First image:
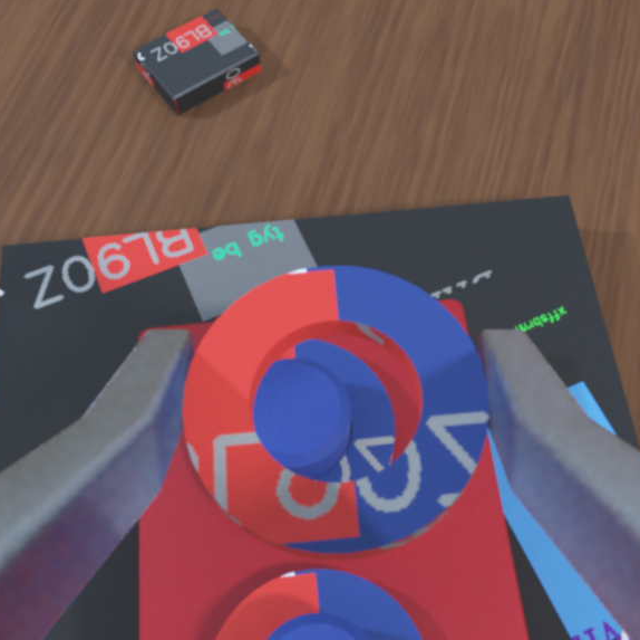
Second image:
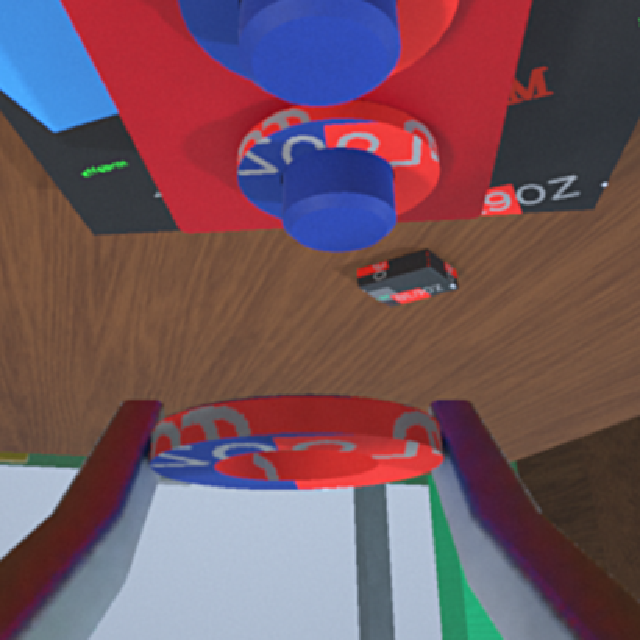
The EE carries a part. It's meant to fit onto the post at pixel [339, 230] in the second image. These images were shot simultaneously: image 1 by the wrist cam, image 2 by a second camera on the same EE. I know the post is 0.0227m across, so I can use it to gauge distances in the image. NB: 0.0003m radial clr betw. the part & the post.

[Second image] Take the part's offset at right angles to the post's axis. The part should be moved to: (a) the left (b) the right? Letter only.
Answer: b
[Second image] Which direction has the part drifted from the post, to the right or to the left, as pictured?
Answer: It has drifted to the left.
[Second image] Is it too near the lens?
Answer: Yes
